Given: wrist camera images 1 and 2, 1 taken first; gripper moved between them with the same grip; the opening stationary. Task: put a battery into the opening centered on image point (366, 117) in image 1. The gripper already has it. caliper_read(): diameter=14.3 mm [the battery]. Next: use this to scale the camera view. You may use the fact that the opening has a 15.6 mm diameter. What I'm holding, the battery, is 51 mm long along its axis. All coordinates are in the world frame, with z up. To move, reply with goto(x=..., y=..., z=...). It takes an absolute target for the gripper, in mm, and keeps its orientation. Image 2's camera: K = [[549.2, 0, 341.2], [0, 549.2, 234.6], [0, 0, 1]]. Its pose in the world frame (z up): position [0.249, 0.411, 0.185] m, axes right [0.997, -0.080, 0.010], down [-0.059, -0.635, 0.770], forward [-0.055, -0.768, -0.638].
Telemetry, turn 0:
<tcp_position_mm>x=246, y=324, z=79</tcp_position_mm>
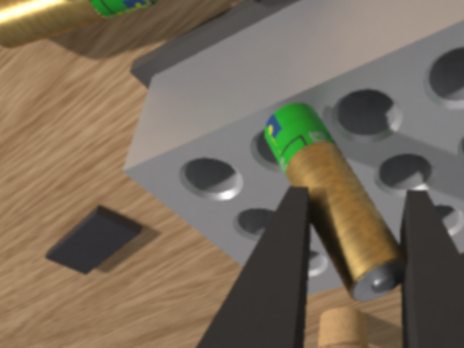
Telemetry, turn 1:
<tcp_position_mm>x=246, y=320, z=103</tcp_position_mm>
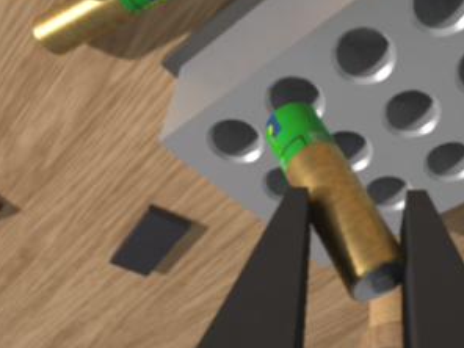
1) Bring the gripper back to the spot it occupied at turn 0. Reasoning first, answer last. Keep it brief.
Now at x=246, y=320, z=103
Move by x=0, y=4, z=-24
x: 246 + 0 = 246
y: 320 + 4 = 324
z: 103 - 24 = 79
Final answer: goto(x=246, y=324, z=79)
